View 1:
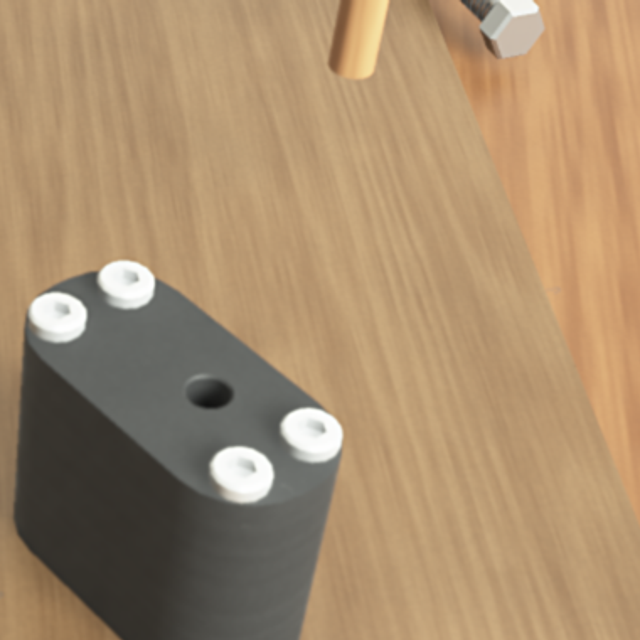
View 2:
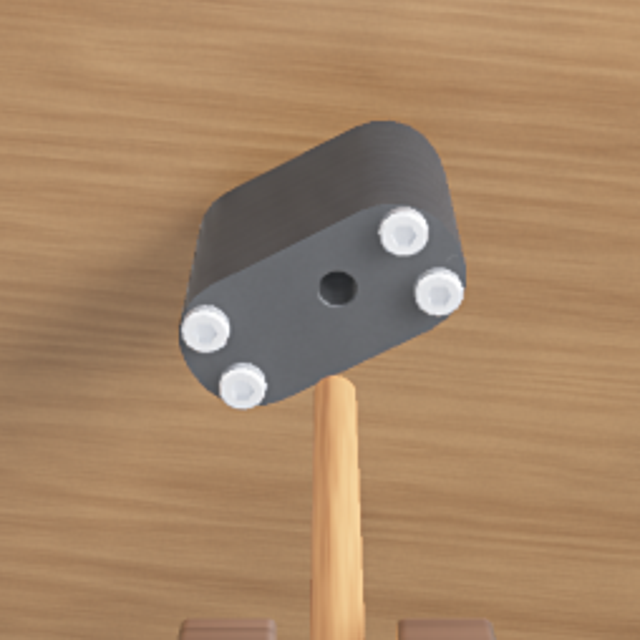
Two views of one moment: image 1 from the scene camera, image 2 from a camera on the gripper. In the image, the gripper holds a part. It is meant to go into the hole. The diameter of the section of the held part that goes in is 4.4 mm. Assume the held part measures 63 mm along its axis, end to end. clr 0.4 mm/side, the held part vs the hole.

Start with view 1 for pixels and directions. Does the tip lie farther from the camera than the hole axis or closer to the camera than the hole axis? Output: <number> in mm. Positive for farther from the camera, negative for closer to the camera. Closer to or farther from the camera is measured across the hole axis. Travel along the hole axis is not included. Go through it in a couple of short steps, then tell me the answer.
View 1: tip at [350, 66], hole at [208, 391]
View 2: tip at [334, 394], hole at [337, 289]
Let g be the gap along the axis, d the offset away from view 1's camera, and s the offset to the right in view 1
s ≈ 8.6 mm
In view 1 it looks 33.1 mm out along the axis: 0.74 g + 0.67 d - 0.02 s = 33.1
In view 2 it looks -0.5 mm across the axis (right is positive): -0.93 d + 0.37 s = -0.5
Solving: g = 41.4 mm, d = 4.0 mm
=> +4.0
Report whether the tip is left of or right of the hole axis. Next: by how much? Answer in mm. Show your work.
Tip at [350, 66], hole at [208, 391]
Gap along the axis ≈ 41.2 mm
Pushed straight in, it lands at [289, 381]
Its miss has a component of 77.7 px right
Scale that way ≈ 9.02 px/mm
Offset = 77.7 / 9.02 = 8.6 mm
=> Right, 8.6 mm
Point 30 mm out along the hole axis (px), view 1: [242, 170]
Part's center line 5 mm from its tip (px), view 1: [359, 20]
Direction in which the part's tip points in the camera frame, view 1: [-0.06, 0.71, 0.70]
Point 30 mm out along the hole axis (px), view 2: [339, 412]
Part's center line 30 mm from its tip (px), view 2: [336, 587]
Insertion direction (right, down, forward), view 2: [0.02, -0.29, 0.96]
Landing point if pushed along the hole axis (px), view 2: [332, 226]
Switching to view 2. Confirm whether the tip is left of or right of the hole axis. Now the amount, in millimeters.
Left, 0.5 mm
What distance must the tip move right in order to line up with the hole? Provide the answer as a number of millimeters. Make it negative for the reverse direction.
+0.5
